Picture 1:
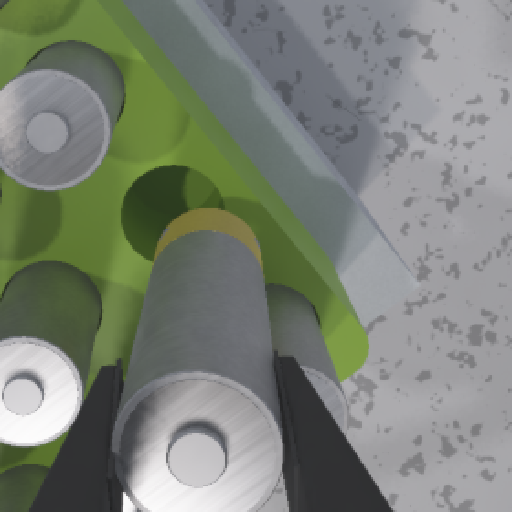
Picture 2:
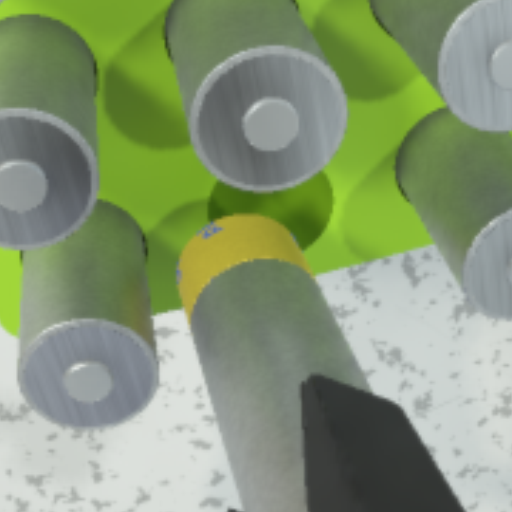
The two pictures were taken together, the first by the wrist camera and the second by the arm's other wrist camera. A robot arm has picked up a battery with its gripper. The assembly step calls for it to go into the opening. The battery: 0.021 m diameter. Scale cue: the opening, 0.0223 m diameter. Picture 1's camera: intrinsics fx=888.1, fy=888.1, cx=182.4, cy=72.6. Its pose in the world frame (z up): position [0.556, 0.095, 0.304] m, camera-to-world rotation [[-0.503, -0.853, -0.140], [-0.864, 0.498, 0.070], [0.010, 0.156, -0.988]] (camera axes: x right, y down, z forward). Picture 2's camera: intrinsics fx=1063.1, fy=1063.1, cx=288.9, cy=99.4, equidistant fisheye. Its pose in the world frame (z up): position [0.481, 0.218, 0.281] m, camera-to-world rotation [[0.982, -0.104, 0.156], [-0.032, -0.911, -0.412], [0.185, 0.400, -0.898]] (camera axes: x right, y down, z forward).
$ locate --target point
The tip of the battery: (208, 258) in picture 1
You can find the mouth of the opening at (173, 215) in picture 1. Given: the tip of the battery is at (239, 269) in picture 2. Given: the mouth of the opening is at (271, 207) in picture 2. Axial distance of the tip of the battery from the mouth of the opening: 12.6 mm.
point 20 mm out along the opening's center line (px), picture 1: (173, 249)
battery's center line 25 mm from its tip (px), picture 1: (205, 308)
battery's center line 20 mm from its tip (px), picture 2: (265, 336)
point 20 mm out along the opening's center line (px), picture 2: (292, 269)
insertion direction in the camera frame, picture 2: [-0.18, -0.40, 0.90]
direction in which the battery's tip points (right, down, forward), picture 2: [-0.23, -0.36, 0.90]
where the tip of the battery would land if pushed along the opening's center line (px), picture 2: (229, 230)
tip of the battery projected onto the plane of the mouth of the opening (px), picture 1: (206, 237)
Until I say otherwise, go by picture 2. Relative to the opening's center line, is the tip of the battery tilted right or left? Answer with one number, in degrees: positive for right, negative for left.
-3
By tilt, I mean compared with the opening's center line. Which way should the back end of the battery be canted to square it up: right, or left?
It should be canted left.
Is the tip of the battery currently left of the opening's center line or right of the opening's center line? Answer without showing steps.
left
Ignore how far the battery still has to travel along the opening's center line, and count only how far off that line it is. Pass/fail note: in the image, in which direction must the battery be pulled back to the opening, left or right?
Right
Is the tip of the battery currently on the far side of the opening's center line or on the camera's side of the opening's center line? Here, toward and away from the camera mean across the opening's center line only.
far side
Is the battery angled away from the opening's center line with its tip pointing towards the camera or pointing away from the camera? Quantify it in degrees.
1° away
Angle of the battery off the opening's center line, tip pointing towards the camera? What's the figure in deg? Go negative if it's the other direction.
-1
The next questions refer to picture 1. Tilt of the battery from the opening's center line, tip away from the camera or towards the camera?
away
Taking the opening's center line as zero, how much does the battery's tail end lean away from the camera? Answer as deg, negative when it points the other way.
-2
